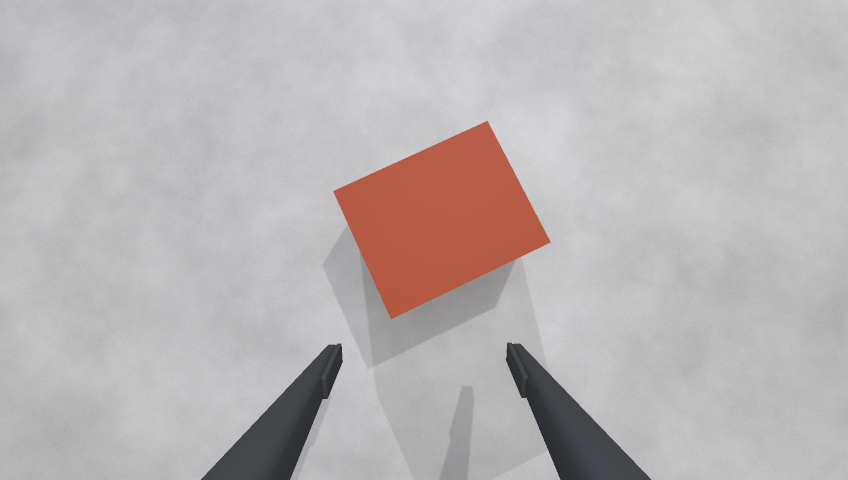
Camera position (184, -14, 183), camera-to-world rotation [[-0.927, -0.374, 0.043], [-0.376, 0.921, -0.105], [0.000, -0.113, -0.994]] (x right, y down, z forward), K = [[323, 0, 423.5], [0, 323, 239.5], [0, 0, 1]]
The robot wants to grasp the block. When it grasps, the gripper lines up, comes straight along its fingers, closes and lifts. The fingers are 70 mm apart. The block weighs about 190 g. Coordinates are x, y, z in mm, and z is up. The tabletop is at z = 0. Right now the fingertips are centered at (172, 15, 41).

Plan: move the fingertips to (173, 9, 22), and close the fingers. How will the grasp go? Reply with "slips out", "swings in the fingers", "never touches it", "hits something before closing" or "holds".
never touches it
